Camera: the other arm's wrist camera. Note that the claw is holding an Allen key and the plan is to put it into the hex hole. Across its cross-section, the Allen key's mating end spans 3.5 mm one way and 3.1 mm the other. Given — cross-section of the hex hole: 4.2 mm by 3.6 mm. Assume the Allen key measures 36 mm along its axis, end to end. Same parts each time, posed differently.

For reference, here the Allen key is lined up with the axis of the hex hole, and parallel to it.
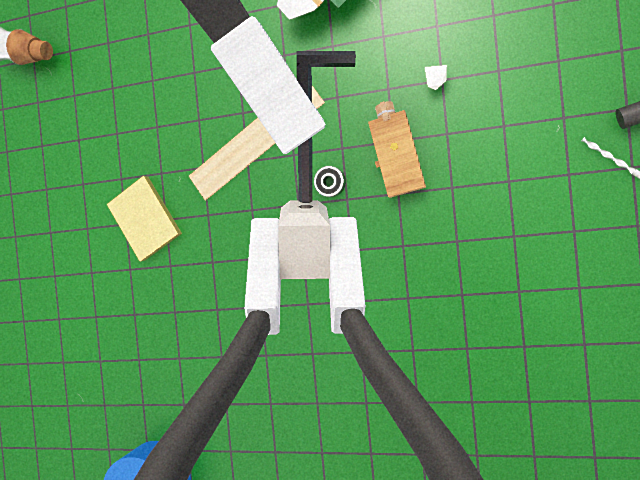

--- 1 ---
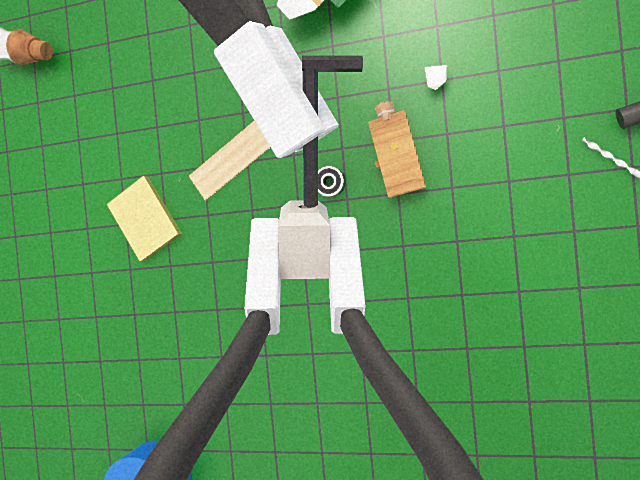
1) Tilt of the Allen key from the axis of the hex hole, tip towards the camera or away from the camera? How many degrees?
away, 5.1°
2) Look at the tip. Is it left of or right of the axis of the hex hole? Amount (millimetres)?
right, 1.3 mm
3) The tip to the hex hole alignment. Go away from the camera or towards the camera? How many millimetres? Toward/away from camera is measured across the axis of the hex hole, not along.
away, 0.3 mm

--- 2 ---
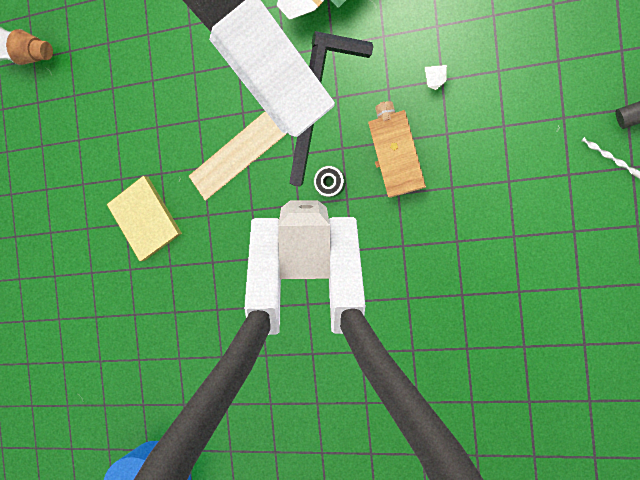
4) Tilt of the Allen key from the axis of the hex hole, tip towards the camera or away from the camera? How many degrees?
away, 5.4°
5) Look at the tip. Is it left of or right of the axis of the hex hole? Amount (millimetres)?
left, 2.3 mm
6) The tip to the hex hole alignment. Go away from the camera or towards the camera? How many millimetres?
away, 0.3 mm

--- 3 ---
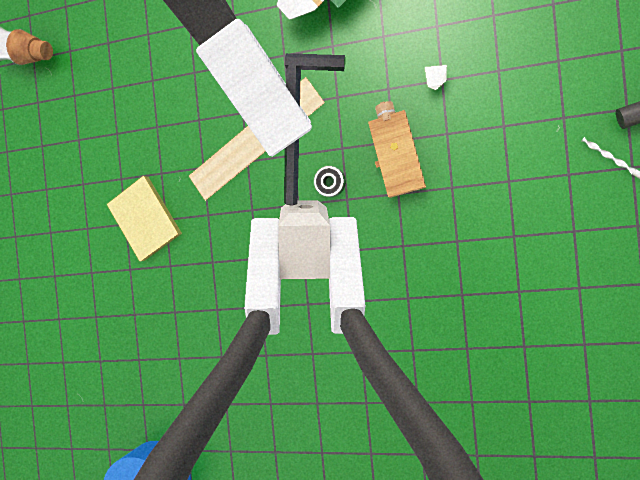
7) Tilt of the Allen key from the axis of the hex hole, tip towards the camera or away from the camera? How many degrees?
0.0°
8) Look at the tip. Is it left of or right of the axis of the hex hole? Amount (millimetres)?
left, 3.8 mm
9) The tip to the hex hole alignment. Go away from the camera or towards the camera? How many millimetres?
0.0 mm

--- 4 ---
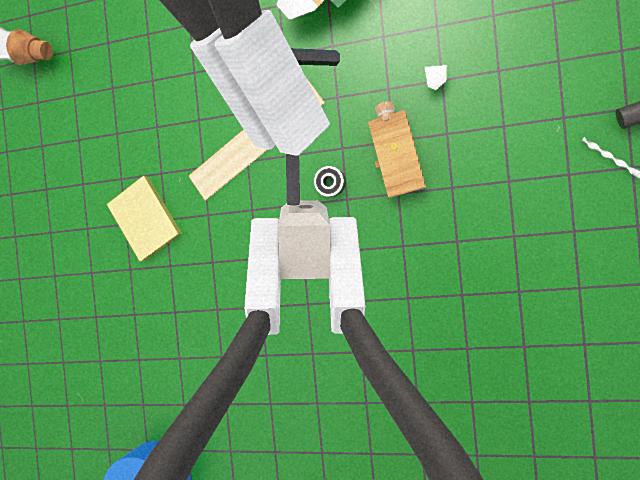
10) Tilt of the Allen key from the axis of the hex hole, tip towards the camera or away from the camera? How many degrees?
towards, 2.9°
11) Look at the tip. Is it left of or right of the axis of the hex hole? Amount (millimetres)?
left, 3.0 mm
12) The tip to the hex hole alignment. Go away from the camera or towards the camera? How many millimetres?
away, 4.9 mm

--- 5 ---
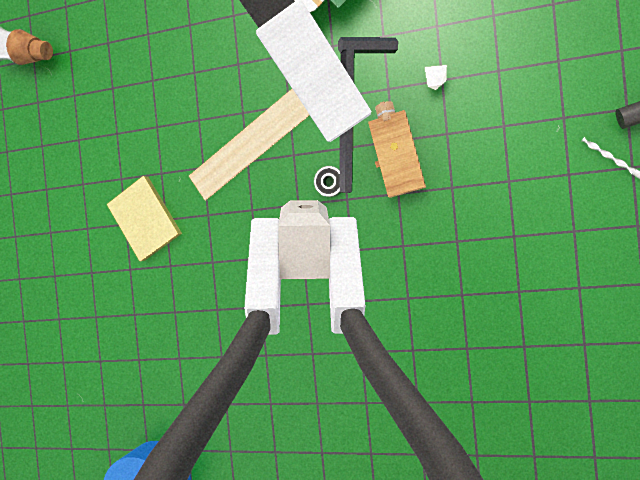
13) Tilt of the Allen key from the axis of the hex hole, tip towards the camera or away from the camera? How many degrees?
away, 1.7°
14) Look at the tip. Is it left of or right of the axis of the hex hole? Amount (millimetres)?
right, 10.0 mm
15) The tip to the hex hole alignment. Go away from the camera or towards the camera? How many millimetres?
away, 1.4 mm

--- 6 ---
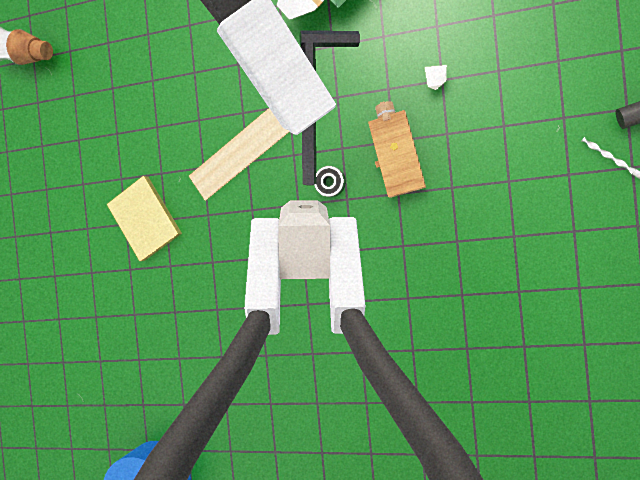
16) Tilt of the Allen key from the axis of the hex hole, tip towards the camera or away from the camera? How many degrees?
0.0°
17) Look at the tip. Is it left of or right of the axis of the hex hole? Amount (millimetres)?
right, 1.0 mm
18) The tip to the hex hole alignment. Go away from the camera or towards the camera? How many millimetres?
0.0 mm

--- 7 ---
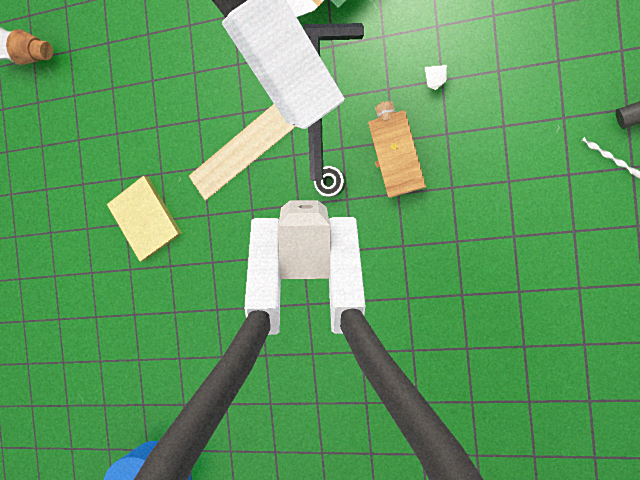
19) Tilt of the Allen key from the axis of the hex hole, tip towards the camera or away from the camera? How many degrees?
away, 2.3°
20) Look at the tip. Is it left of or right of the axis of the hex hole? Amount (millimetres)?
right, 2.8 mm
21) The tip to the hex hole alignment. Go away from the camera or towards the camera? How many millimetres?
away, 0.5 mm
